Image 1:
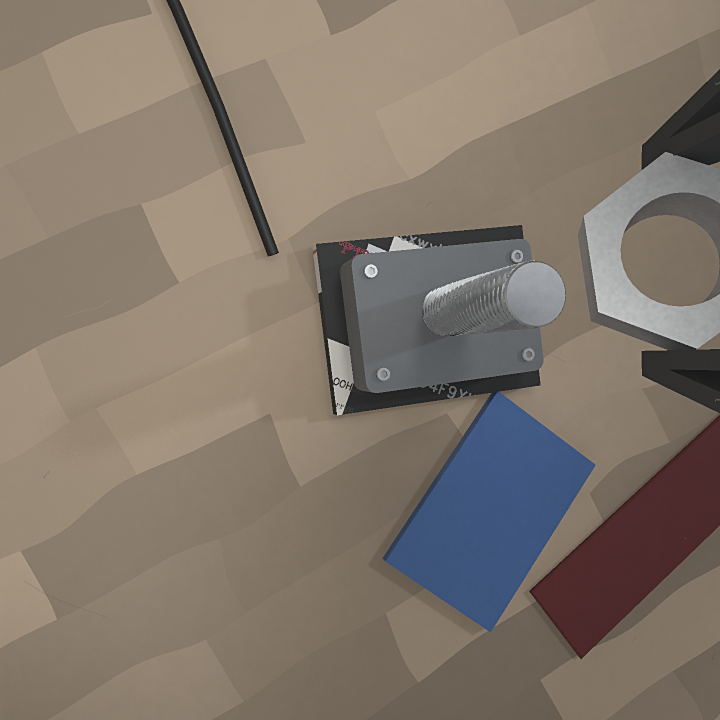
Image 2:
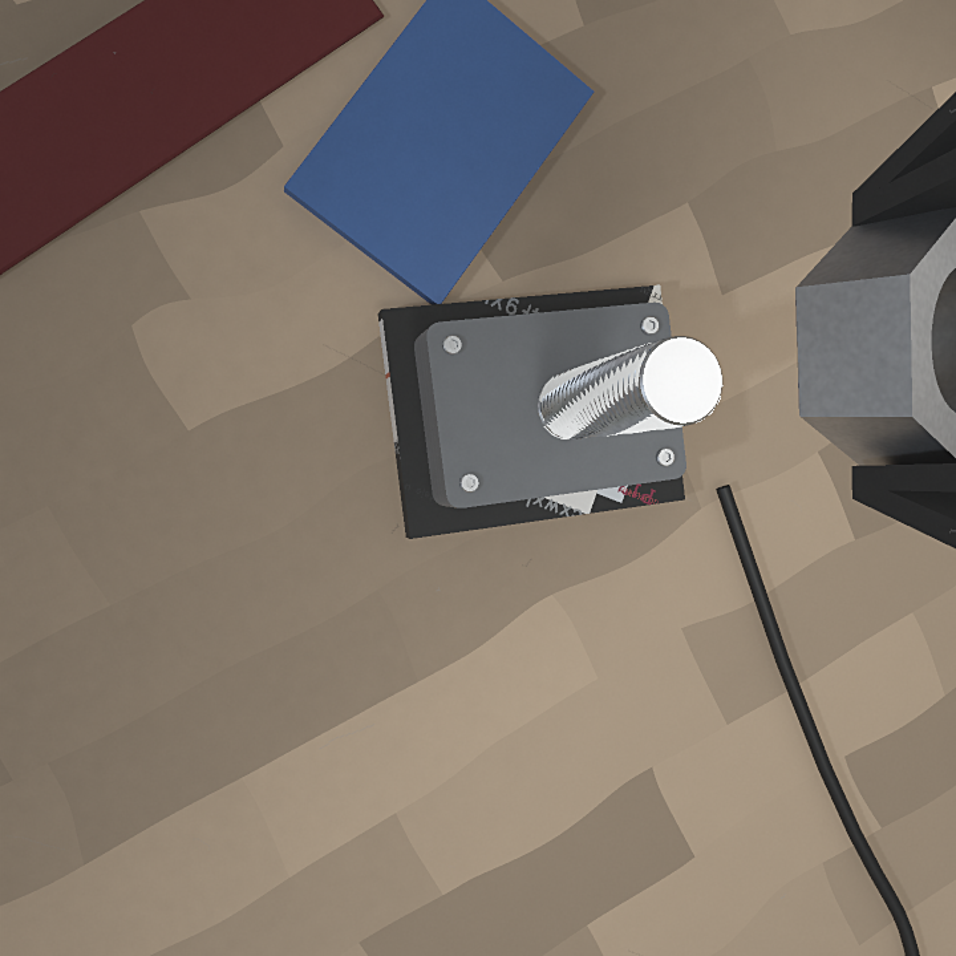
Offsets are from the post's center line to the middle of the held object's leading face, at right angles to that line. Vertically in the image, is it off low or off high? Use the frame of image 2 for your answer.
Low
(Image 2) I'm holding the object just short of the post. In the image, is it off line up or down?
down
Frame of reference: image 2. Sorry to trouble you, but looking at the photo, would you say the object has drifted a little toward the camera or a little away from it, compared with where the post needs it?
away
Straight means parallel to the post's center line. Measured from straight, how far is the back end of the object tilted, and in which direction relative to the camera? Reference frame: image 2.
24.9°, away from the camera
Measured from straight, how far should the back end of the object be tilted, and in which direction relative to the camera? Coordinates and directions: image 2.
24.9°, toward the camera
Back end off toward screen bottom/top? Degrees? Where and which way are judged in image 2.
Toward screen bottom, 8.5°
